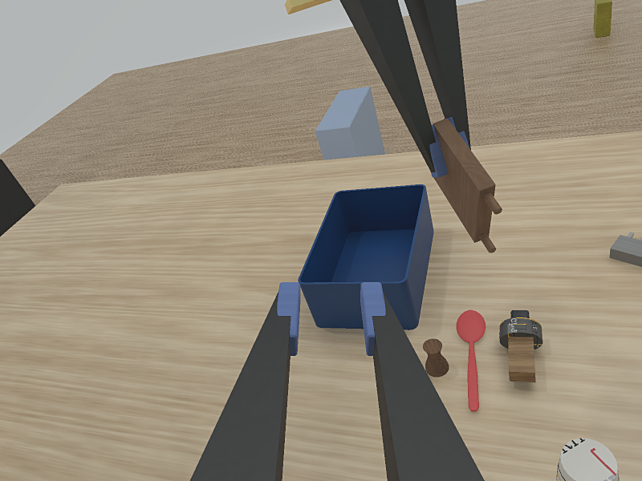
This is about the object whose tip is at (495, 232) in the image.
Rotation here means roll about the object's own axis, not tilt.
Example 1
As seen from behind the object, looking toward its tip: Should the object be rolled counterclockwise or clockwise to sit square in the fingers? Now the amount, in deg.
6° counterclockwise
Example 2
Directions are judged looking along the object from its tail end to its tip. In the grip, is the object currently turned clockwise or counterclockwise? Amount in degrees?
6° clockwise
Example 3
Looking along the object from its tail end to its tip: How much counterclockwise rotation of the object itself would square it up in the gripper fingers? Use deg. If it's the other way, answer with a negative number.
6
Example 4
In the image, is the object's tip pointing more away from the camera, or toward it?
toward
